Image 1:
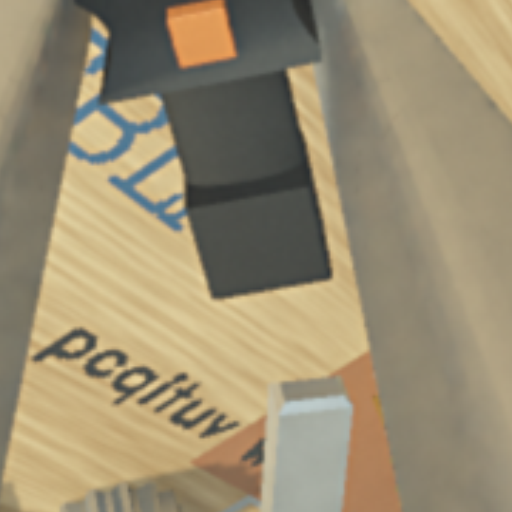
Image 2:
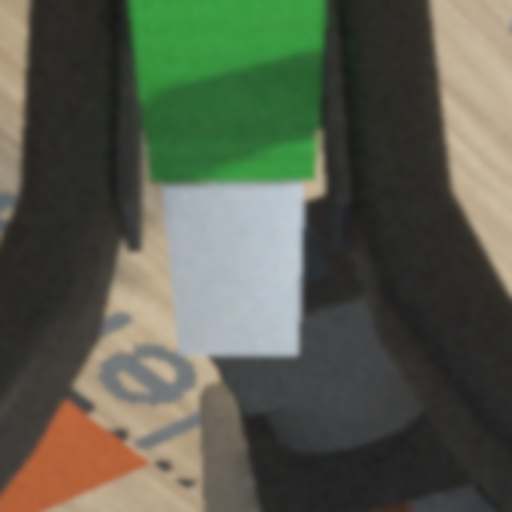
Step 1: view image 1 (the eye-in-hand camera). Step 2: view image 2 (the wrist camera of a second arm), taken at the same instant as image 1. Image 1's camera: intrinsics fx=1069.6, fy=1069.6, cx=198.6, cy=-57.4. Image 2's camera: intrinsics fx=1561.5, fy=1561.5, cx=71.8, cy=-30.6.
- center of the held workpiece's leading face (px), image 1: [269, 260]
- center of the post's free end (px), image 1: [311, 389]
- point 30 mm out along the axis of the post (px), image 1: [329, 171]
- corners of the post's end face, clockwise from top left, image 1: [278, 382], [336, 376], [343, 395], [285, 402]
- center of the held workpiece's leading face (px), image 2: [269, 265]
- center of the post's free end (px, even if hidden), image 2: [237, 331]
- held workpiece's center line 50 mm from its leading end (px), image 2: [388, 491]
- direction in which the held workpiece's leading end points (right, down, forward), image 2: [-0.34, -0.62, -0.71]
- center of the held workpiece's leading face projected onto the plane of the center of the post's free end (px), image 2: [269, 204]
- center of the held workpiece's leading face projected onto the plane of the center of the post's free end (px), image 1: [265, 324]
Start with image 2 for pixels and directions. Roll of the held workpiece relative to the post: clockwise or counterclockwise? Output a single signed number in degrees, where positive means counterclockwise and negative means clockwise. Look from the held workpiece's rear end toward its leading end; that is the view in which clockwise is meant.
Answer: -10
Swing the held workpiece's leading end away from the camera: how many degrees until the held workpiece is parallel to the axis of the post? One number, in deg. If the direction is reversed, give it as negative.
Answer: 0
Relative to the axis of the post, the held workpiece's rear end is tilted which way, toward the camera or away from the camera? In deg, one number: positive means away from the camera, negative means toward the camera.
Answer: 0
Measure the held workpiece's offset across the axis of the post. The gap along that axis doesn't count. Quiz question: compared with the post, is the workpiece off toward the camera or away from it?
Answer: Away from it
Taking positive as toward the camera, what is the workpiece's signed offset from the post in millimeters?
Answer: -11.2 mm
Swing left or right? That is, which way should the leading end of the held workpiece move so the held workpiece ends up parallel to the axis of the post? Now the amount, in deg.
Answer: right, 15 degrees
